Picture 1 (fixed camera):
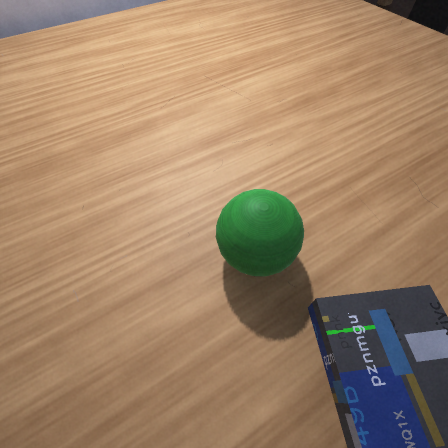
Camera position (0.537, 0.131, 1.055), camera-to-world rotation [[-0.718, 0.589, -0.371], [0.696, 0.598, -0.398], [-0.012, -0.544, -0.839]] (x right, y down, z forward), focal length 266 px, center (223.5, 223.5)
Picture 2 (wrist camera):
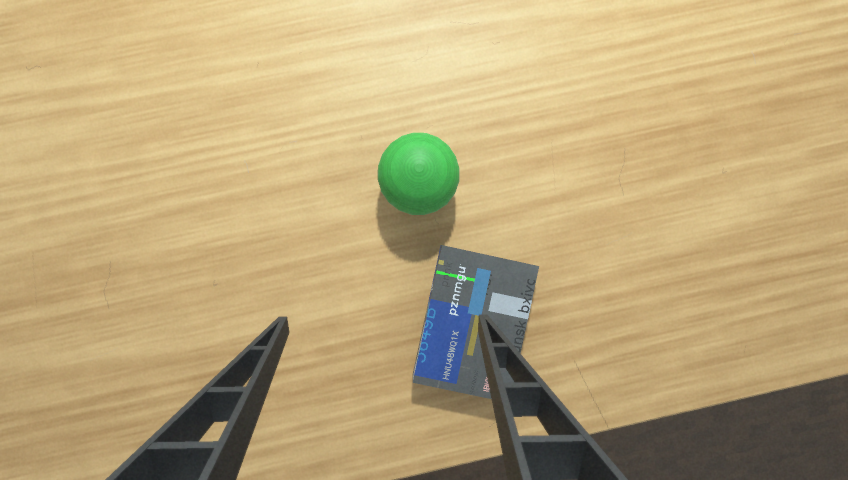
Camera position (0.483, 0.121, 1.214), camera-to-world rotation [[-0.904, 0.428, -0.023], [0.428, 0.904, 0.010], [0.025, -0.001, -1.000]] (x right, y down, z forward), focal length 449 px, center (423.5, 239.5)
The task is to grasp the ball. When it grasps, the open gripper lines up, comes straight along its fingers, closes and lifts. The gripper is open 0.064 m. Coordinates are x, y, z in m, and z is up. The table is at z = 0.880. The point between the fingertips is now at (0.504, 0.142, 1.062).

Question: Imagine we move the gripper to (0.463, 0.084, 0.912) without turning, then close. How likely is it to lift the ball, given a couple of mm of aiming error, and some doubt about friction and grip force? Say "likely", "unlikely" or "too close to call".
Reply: likely

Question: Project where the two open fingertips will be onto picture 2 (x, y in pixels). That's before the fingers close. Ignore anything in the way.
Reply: (368, 177) and (463, 176)
